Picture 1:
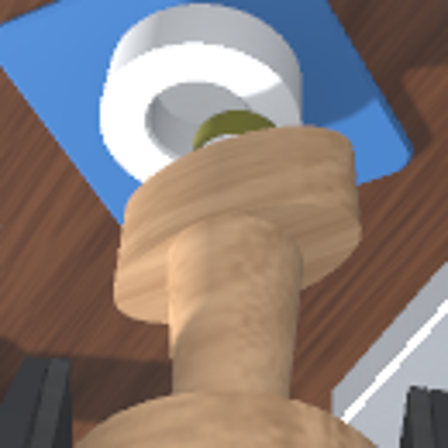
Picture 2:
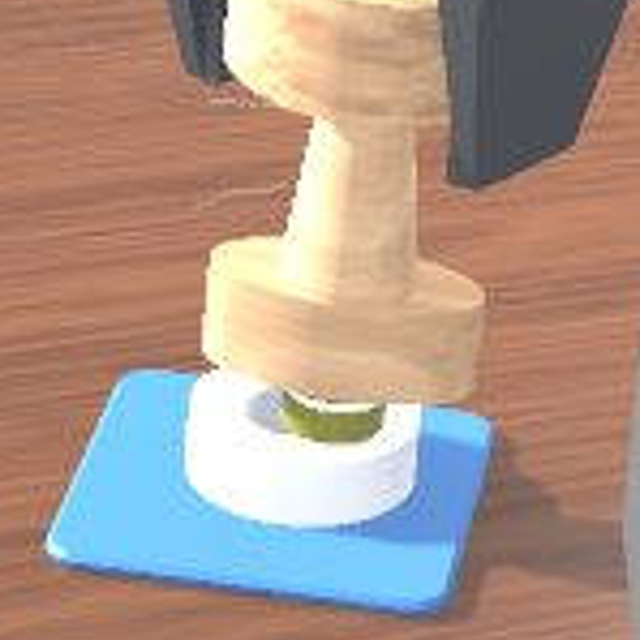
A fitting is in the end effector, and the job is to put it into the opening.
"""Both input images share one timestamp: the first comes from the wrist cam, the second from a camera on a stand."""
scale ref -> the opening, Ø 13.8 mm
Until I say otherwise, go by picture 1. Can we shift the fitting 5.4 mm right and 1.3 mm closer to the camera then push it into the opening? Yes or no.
No. That move goes the wrong way. Tilt the fitting's rear end 2° left, pivoting on its tip. Shift the fitting 5.4 mm left and 1.3 mm closer to the camera. Then slide it straight in.
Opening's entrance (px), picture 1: (200, 124)
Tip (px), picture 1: (238, 143)
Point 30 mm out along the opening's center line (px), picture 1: (173, 327)
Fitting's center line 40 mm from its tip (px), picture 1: (229, 444)
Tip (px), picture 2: (331, 420)
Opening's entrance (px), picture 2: (304, 408)
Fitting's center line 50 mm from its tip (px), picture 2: (375, 28)
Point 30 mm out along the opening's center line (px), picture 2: (321, 176)
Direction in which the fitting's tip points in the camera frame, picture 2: [-0.11, 0.88, 0.46]
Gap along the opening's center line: 1.2 mm
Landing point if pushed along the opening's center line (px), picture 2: (331, 429)
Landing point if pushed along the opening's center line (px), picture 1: (239, 136)
